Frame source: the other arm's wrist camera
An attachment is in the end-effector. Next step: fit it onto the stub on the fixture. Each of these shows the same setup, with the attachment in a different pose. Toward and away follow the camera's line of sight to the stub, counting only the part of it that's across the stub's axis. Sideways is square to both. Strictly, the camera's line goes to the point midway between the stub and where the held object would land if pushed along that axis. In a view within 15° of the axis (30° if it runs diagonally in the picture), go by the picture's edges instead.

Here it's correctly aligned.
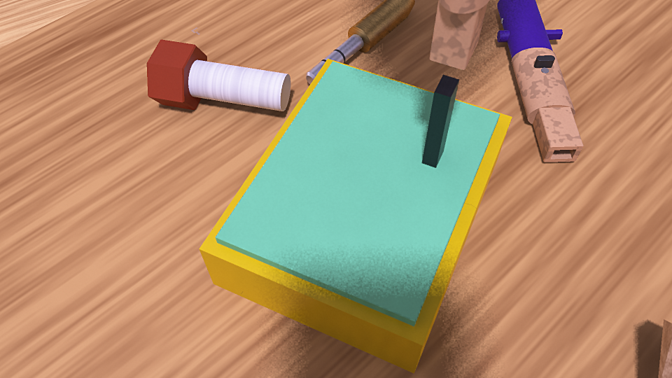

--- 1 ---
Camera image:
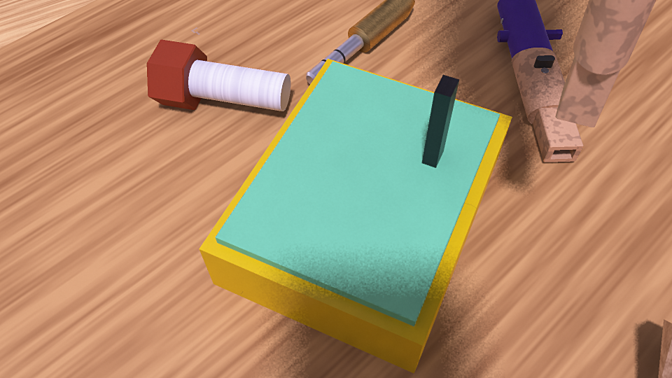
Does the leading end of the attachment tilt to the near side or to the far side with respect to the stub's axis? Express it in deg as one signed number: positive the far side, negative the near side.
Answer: -2.4
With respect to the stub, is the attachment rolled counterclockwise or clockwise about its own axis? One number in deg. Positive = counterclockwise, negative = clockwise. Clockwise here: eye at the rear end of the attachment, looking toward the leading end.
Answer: 2.3
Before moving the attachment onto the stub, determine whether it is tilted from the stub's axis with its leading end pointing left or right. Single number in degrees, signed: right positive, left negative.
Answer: 2.2
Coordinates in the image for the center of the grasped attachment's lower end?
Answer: (578, 107)

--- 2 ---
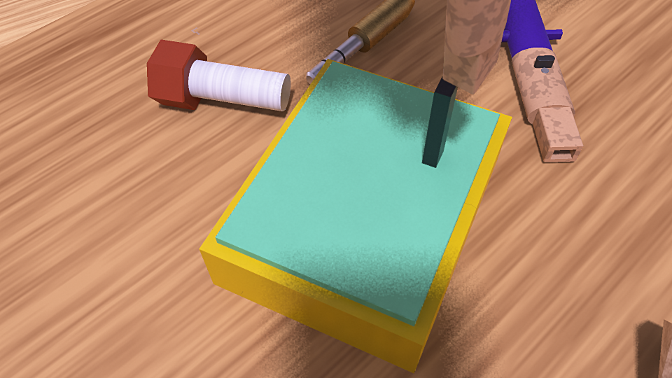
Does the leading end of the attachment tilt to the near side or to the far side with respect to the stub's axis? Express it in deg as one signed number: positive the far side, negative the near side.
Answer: 14.9
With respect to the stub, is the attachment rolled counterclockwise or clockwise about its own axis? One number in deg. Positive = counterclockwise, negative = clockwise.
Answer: -11.9
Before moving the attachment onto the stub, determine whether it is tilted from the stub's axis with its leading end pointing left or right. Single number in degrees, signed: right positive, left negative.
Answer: 3.3
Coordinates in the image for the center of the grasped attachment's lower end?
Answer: (469, 70)

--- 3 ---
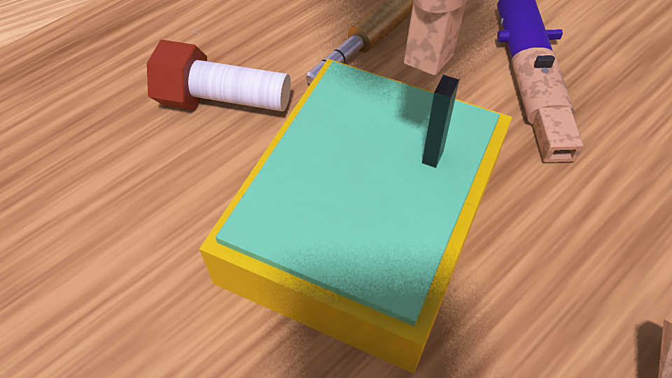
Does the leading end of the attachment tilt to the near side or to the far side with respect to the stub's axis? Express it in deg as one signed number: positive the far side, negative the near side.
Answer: -8.6
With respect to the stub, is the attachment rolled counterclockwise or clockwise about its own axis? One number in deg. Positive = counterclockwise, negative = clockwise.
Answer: -7.4
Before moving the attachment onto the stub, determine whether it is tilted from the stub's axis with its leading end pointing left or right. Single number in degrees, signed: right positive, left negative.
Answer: -1.8
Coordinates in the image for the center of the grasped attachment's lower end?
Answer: (428, 59)

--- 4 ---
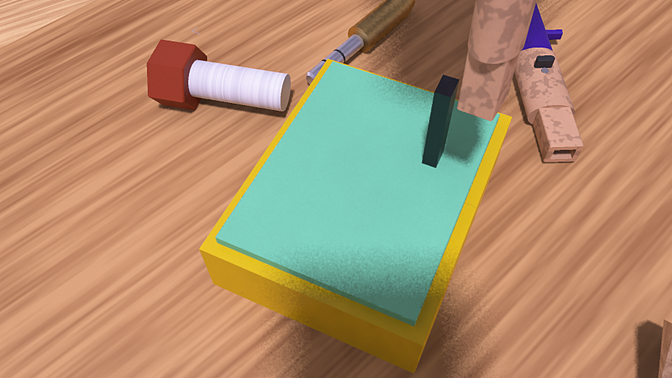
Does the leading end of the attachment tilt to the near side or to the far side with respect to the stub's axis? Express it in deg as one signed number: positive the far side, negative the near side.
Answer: -5.5
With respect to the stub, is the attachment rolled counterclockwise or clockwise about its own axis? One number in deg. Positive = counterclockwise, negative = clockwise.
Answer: -5.4
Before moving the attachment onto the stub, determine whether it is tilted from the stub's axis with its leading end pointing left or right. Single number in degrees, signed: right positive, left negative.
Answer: 1.7
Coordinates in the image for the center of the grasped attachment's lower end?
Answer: (482, 102)

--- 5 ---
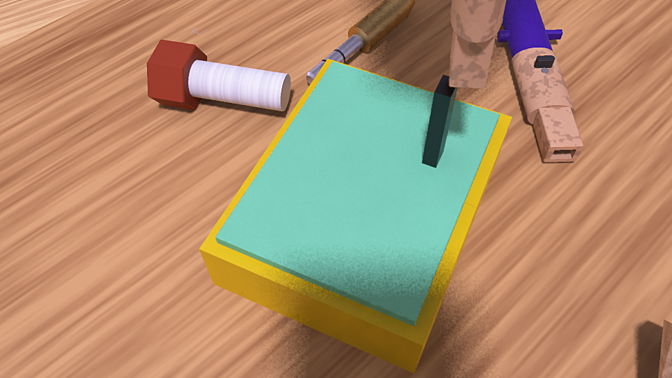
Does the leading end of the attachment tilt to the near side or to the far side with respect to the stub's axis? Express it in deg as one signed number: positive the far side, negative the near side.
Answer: 1.9
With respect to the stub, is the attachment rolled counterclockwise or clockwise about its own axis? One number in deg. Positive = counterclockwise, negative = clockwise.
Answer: 17.0
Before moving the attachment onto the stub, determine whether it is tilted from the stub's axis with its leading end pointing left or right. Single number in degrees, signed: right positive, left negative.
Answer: 3.0
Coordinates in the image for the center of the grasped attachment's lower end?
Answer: (467, 71)

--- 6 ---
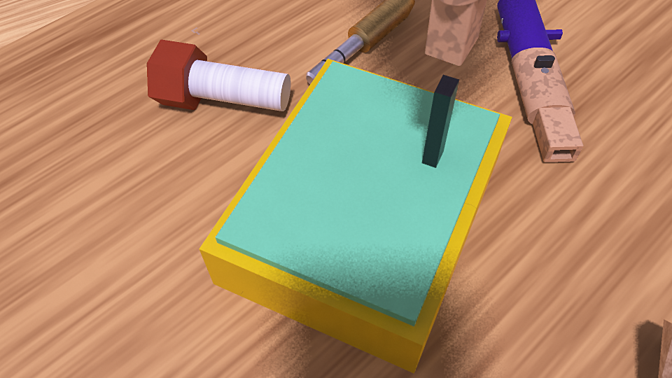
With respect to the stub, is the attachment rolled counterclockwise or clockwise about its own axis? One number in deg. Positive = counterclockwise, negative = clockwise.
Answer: -4.3
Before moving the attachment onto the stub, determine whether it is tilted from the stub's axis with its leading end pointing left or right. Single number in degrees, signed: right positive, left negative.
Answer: 0.5
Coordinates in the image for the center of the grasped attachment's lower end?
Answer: (451, 45)

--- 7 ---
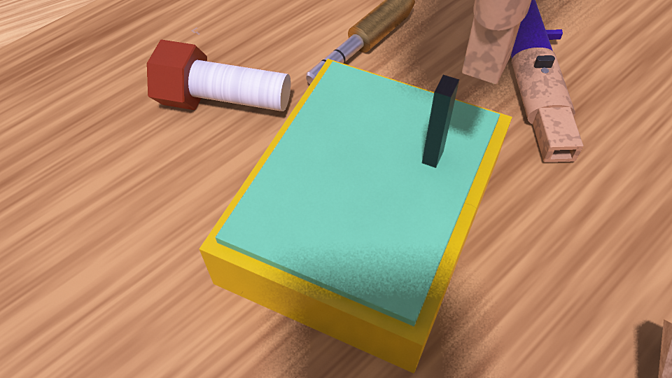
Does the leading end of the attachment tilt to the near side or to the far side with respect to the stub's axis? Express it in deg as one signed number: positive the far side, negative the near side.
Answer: 0.2
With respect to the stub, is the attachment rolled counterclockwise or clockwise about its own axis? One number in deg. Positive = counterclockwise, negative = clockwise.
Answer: -1.9
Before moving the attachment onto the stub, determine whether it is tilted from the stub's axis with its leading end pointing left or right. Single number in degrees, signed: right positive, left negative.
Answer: 0.1
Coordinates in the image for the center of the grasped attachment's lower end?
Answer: (486, 64)
